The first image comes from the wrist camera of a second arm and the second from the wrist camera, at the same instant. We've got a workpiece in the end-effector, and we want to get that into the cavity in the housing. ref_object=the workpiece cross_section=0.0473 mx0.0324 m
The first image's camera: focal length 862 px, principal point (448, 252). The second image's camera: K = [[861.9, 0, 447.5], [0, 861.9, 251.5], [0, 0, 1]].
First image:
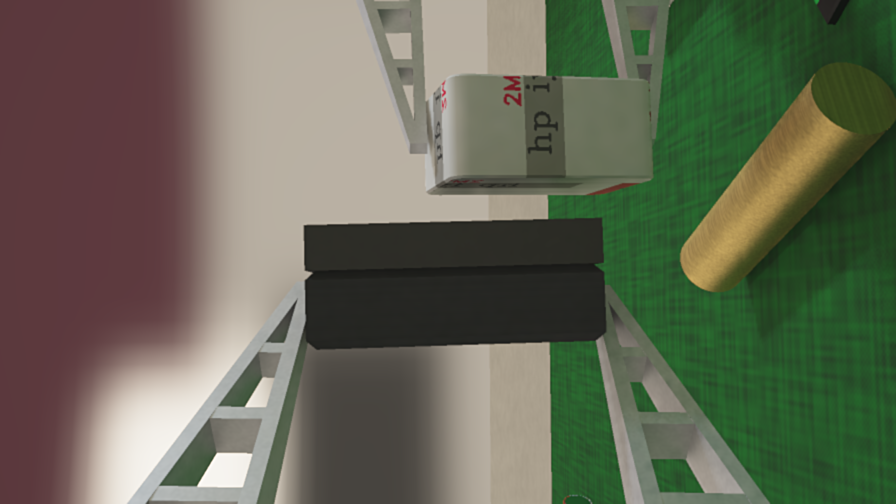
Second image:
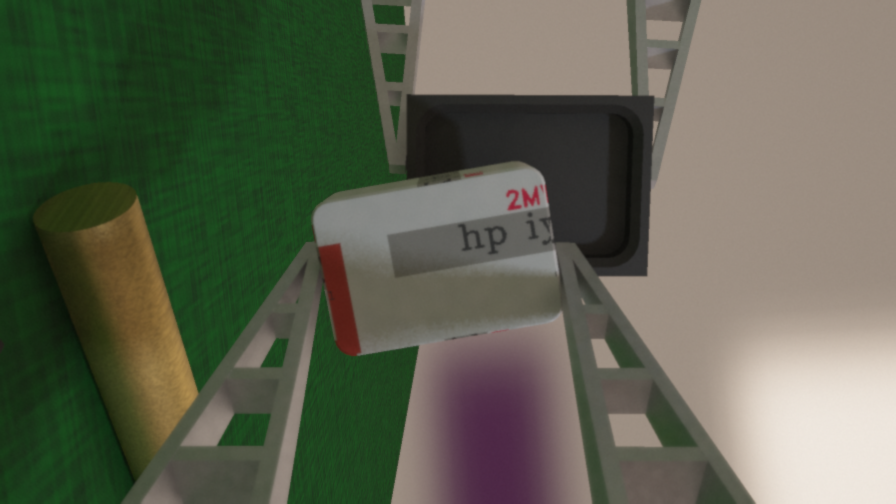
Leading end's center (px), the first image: (535, 187)
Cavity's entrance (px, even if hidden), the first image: (448, 229)
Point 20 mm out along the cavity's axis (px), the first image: (446, 138)
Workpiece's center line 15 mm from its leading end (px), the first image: (533, 123)
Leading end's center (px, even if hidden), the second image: (438, 246)
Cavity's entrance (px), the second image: (528, 186)
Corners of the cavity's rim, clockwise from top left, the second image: (424, 112), (636, 113), (630, 259), (424, 258)
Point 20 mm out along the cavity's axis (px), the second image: (538, 193)
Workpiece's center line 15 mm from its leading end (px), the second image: (438, 257)
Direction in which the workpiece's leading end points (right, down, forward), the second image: [-0.01, -0.15, 0.99]
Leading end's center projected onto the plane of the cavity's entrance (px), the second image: (438, 240)
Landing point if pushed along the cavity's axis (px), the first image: (536, 231)
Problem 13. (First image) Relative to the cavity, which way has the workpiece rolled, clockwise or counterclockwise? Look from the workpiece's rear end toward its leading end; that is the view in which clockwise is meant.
Counterclockwise
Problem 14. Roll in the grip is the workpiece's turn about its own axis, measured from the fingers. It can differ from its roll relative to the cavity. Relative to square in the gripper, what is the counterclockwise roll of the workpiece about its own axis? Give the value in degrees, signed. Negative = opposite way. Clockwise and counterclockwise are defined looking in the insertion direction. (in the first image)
10
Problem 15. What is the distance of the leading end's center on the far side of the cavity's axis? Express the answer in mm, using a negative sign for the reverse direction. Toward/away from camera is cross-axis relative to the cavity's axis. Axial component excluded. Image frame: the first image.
15.0
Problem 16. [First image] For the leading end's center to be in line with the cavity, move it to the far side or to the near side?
Near side
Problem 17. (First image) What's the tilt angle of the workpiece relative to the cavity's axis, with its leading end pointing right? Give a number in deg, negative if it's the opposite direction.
0
